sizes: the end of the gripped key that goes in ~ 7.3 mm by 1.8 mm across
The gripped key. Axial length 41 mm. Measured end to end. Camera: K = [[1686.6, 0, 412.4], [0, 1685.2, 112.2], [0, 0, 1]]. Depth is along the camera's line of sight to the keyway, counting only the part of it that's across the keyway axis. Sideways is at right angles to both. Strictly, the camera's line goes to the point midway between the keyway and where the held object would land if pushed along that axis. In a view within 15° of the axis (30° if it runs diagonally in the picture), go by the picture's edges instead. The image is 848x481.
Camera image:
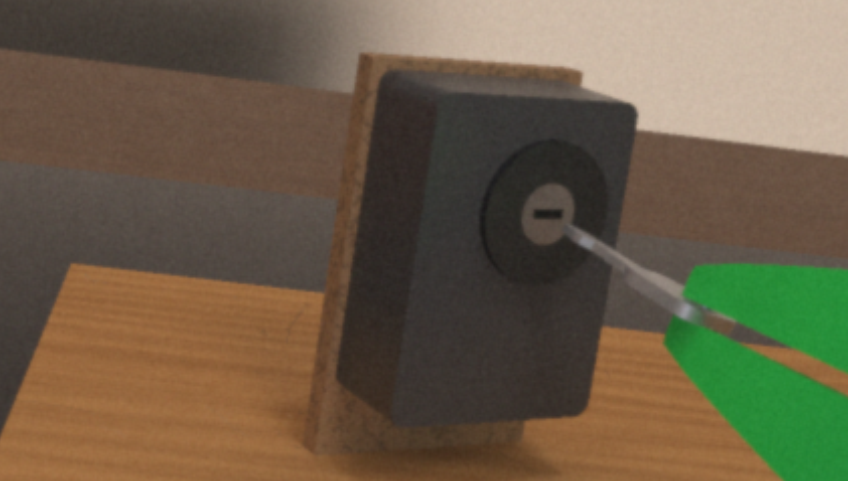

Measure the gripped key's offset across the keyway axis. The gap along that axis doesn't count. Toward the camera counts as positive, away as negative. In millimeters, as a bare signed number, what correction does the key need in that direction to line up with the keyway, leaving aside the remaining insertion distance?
-2
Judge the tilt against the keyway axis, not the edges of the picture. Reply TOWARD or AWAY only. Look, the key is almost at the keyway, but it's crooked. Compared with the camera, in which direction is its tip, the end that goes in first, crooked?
TOWARD
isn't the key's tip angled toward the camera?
yes
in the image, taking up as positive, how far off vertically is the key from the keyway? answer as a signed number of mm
-1 mm
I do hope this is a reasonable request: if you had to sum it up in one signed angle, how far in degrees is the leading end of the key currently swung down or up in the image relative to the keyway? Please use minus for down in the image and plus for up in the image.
+6°
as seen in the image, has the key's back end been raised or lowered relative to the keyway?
it's been lowered.
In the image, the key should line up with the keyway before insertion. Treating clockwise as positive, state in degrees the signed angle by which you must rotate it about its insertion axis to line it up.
-17°
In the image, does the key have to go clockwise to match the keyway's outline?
No.
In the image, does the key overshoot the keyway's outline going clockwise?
Yes.
